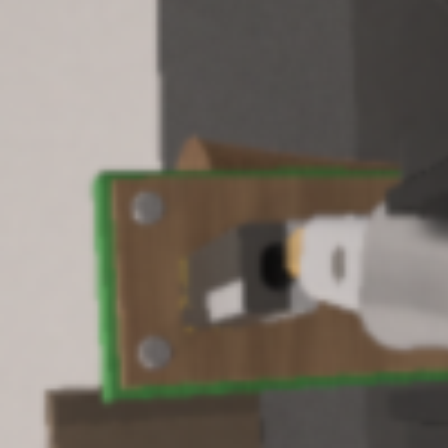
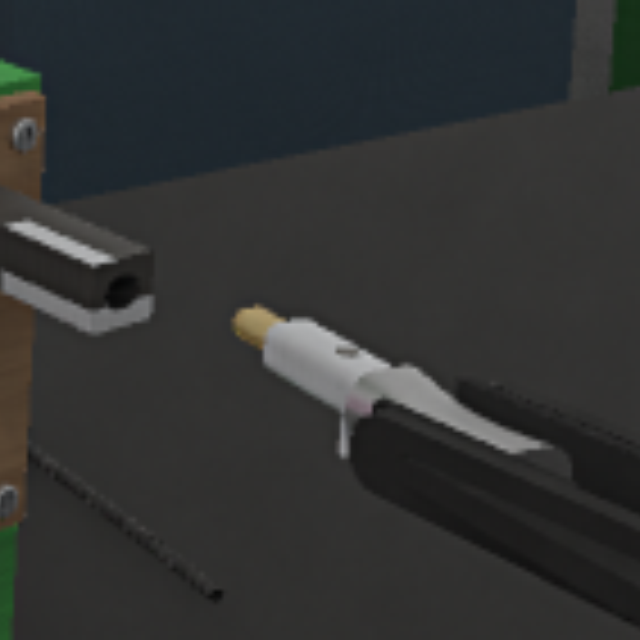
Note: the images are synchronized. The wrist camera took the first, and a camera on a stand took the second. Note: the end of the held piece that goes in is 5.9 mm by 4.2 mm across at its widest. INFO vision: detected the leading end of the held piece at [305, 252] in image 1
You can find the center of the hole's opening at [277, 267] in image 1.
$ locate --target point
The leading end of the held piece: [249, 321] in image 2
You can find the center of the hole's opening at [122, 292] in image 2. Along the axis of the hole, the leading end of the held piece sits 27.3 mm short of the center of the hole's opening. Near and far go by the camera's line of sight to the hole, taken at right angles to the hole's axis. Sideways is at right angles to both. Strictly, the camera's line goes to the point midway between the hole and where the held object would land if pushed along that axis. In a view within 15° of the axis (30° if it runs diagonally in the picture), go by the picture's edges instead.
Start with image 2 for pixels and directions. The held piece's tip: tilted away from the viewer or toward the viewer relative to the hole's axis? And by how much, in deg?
Away, 9°

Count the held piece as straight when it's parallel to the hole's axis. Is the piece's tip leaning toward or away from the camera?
It's leaning away from the camera.

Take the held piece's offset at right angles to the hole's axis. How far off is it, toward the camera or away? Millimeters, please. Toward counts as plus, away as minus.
+3.2 mm

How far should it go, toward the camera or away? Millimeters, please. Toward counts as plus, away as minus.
-3.2 mm

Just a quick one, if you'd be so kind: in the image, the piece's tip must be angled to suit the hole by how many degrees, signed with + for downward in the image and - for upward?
+4°

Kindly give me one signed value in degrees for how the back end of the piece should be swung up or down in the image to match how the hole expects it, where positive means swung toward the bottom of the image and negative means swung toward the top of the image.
-4°

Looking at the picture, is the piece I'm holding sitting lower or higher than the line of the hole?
higher

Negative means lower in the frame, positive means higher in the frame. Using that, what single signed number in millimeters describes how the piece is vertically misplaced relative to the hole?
+3.5 mm
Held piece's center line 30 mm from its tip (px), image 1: [403, 271]
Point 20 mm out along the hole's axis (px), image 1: [323, 249]
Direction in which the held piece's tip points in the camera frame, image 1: [-0.29, -0.16, 0.94]
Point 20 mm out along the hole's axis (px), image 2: [217, 335]
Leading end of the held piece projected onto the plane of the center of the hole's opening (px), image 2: [118, 263]
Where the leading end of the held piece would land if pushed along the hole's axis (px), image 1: [245, 276]
